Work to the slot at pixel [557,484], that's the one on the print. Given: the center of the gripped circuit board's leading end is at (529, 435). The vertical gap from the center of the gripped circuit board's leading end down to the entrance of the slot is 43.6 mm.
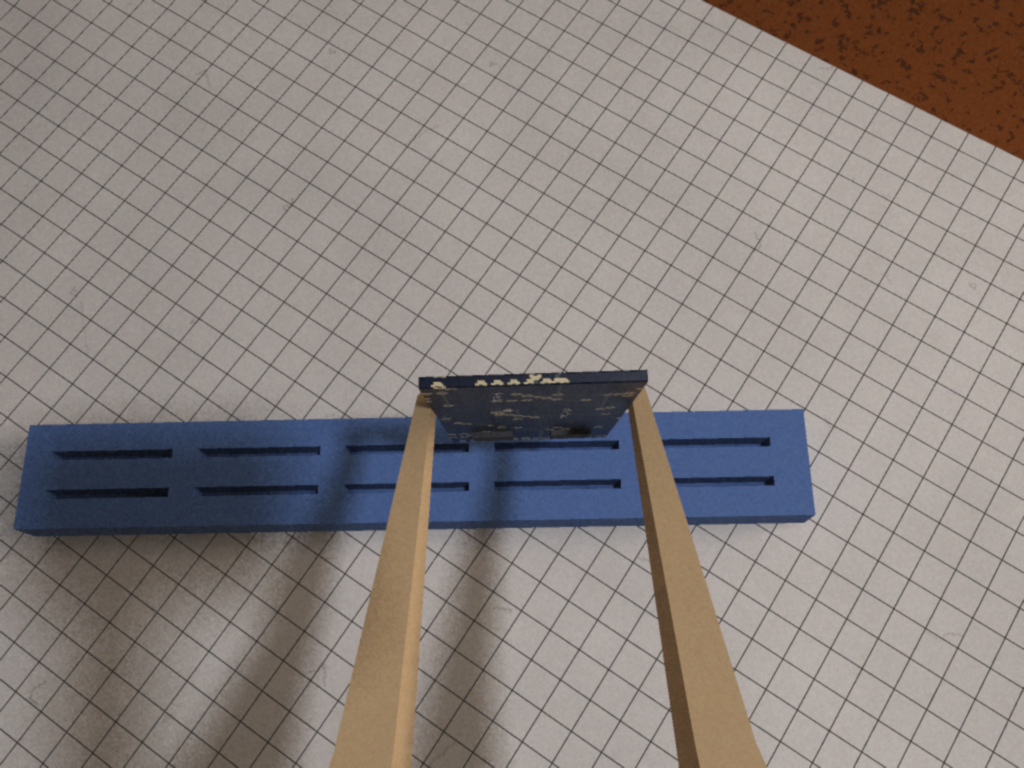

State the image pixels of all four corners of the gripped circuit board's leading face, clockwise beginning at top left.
(453, 434), (605, 429), (605, 437), (453, 442)
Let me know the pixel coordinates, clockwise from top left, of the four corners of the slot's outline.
(493, 481), (620, 479), (621, 488), (494, 490)
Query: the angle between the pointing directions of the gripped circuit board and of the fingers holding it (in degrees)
49
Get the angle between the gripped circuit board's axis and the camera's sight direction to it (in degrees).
7
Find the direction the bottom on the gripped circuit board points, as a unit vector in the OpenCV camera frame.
[0.01, 0.17, 0.99]
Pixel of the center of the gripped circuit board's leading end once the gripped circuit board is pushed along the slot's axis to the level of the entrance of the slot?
(531, 485)
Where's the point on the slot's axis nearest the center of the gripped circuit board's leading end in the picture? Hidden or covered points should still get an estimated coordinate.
(560, 435)
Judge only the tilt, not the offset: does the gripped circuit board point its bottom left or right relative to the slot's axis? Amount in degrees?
1° left
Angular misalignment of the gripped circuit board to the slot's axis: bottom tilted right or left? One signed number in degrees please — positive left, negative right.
1
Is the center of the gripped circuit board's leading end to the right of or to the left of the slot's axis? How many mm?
6.1 mm left
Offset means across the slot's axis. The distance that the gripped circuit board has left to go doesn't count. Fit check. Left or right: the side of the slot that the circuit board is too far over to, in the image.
Left
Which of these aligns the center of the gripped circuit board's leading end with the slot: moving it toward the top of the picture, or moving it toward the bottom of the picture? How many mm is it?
0.1 mm up
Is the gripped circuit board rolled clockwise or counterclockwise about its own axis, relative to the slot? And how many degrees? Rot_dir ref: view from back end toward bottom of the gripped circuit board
1° counterclockwise
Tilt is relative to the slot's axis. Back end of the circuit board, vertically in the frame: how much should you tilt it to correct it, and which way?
9°, up
